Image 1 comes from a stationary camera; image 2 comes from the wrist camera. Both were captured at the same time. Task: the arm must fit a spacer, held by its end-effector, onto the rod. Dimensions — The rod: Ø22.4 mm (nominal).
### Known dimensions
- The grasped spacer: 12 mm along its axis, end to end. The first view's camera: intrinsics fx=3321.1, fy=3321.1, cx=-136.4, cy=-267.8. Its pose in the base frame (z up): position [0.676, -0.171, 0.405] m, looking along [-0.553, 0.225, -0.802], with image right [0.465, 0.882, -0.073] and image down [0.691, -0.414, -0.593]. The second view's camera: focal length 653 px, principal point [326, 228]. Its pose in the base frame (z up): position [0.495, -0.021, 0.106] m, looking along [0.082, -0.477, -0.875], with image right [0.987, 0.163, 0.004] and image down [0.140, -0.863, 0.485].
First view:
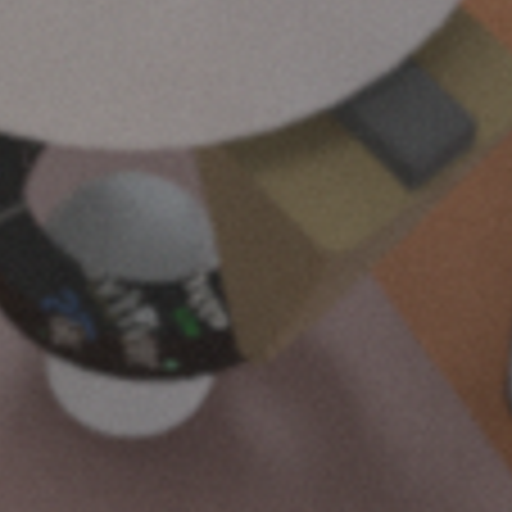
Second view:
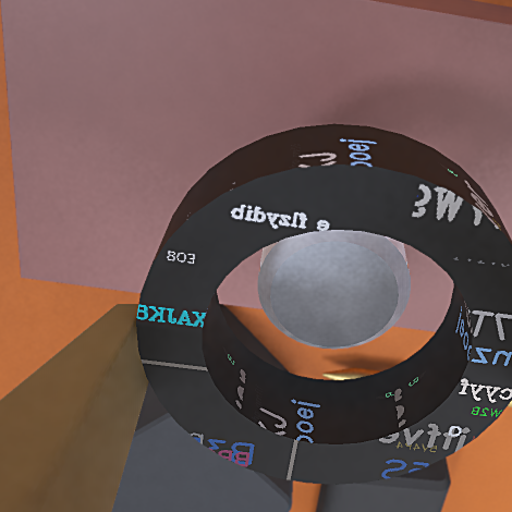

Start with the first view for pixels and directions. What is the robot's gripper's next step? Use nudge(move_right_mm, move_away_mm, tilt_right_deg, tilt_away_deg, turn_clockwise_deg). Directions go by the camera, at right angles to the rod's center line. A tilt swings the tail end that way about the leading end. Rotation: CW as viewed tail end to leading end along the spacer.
nudge(-3.0, -2.5, 0, 0, 0)
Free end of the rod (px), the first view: [127, 243]
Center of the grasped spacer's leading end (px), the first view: [151, 210]
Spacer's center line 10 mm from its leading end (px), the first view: [151, 172]
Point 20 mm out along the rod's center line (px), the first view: [125, 165]
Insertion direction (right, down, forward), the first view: [0.07, 0.59, 0.80]
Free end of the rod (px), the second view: [334, 296]
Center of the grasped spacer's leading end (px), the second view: [335, 289]
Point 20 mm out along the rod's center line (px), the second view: [336, 395]
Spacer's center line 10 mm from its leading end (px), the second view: [336, 335]
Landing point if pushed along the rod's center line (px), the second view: [334, 273]
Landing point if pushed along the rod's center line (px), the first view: [151, 225]
